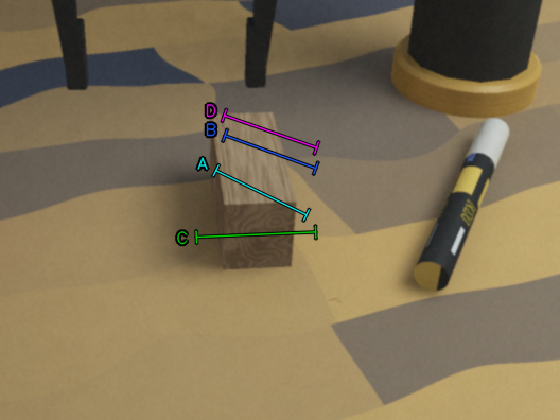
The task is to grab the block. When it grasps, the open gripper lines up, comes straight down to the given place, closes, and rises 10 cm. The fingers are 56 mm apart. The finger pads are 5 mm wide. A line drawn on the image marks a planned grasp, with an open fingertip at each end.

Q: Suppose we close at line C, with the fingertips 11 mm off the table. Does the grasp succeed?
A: Yes.
